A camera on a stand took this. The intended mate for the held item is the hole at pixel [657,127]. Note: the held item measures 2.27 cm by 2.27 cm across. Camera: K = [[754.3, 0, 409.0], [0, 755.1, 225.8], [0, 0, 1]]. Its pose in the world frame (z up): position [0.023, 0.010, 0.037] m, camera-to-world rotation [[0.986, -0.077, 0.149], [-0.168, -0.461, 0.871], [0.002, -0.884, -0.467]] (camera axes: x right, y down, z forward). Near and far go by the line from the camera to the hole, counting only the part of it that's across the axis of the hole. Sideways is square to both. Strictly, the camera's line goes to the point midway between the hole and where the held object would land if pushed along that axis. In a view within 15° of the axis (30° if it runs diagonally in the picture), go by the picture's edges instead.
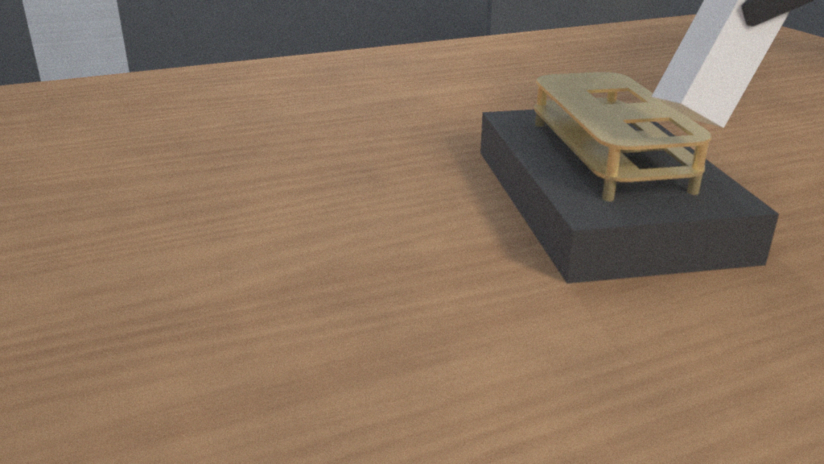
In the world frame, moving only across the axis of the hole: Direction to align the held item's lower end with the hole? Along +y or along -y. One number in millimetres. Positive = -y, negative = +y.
-20.5
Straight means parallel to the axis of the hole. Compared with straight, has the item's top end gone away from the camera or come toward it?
Away
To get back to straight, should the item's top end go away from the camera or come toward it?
Toward
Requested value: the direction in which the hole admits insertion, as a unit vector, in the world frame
[0.00, 0.00, -1.00]
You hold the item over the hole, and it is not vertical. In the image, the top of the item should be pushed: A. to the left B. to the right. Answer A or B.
A
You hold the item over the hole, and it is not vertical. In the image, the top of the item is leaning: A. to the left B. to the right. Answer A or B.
B
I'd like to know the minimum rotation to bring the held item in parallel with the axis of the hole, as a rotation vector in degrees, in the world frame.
[12, -29, 0]
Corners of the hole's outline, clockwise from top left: (622, 119), (669, 117), (694, 135), (644, 138)
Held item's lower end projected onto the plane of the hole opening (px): (680, 144)
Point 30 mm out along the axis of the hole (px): (668, 60)
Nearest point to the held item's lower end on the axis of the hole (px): (662, 96)
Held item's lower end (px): (686, 111)
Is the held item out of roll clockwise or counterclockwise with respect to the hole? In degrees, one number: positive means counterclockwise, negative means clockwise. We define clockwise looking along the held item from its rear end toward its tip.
0.0
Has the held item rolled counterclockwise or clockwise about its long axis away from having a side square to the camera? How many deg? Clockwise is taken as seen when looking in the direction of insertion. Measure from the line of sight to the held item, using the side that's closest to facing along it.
Counterclockwise, 32.6°
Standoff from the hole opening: 14.2 mm
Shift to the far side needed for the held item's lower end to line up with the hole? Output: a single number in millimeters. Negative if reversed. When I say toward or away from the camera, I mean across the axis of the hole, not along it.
17.5
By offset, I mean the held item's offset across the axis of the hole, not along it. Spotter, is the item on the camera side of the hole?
Yes
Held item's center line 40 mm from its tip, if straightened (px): (704, 13)
